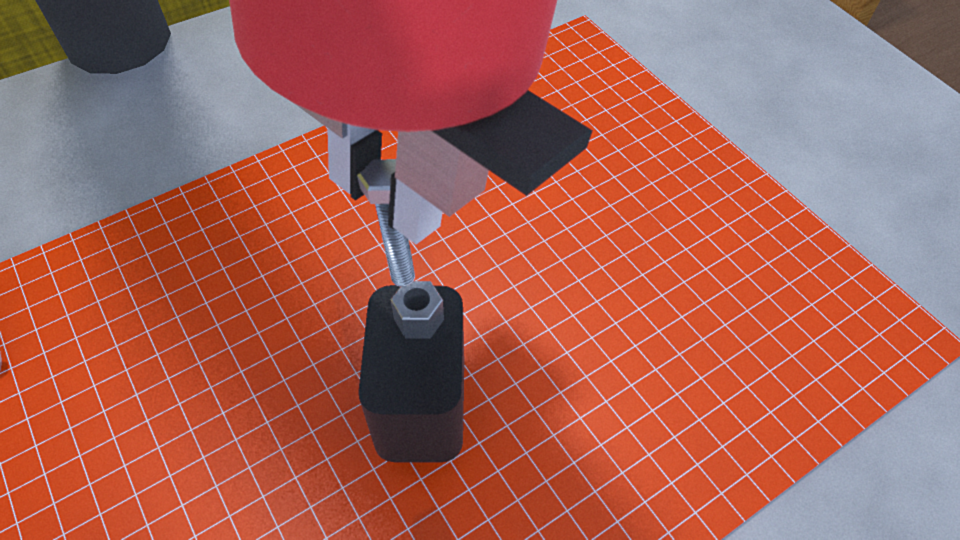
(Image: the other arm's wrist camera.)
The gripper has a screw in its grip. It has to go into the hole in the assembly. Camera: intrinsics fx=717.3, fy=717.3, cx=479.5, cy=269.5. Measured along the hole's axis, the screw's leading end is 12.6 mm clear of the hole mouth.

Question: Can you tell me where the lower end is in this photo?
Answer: [403, 277]
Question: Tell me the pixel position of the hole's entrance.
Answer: [416, 299]
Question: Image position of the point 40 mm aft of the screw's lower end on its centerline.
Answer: [385, 189]
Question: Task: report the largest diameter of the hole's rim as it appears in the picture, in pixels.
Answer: 27 px
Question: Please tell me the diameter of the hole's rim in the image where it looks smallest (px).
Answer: 23 px
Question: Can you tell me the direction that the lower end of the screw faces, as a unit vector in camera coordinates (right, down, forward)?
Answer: [0.04, 0.63, 0.77]
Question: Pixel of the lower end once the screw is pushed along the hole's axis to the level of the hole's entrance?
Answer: [406, 298]
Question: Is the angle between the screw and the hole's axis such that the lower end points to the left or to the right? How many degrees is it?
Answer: Right, 2°
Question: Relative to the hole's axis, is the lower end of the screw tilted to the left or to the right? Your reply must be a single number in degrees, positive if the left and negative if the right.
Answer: -2
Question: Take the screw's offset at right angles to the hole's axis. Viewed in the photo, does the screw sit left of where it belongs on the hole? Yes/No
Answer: Yes
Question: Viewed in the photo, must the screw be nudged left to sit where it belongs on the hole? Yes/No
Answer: No
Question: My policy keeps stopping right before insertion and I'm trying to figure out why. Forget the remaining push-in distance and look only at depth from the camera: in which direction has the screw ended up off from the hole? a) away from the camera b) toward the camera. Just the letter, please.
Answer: a
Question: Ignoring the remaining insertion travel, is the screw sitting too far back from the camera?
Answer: Yes.
